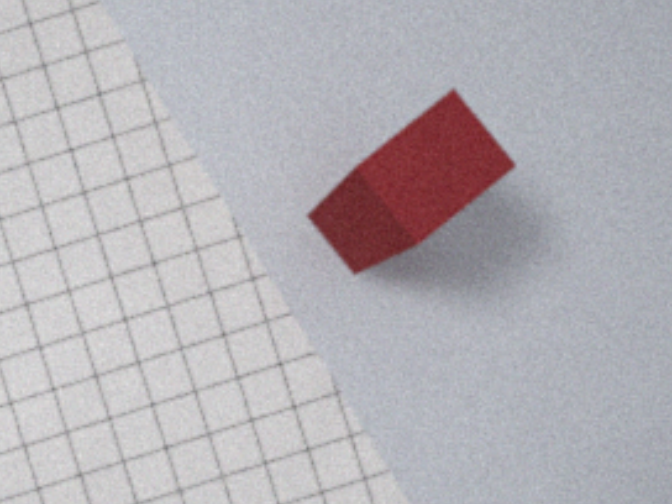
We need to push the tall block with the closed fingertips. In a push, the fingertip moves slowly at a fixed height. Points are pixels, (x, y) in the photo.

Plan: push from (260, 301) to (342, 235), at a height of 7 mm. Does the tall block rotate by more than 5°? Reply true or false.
false
